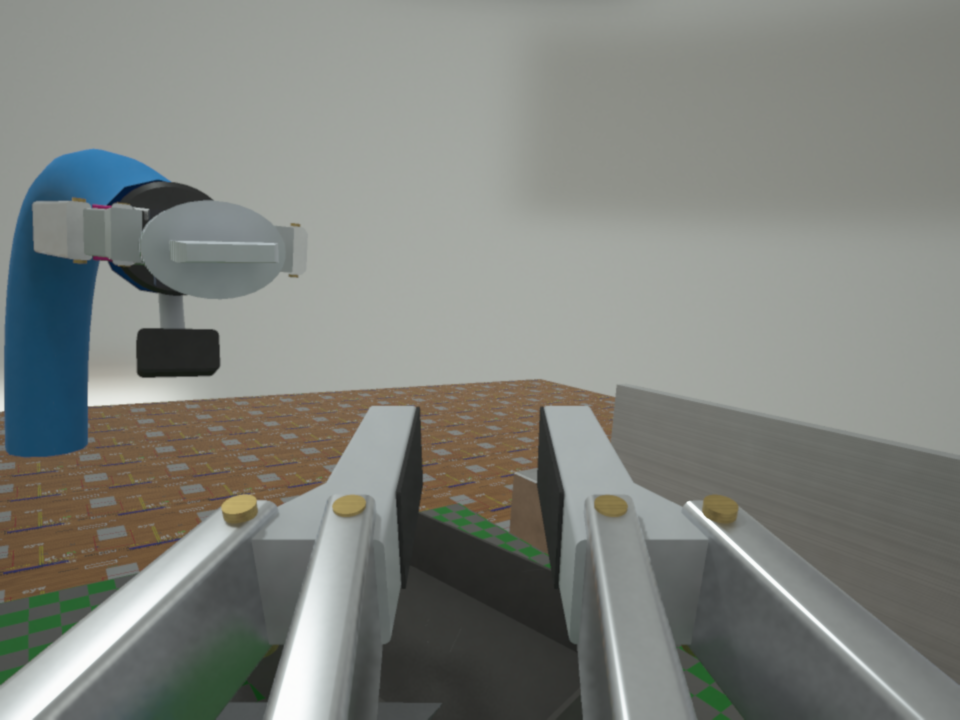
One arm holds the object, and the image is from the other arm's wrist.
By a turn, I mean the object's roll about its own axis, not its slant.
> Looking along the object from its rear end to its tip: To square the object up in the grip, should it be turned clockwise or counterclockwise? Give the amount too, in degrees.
Counterclockwise, 4.4 degrees
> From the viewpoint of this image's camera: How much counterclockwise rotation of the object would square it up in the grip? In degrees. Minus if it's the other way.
-4.4
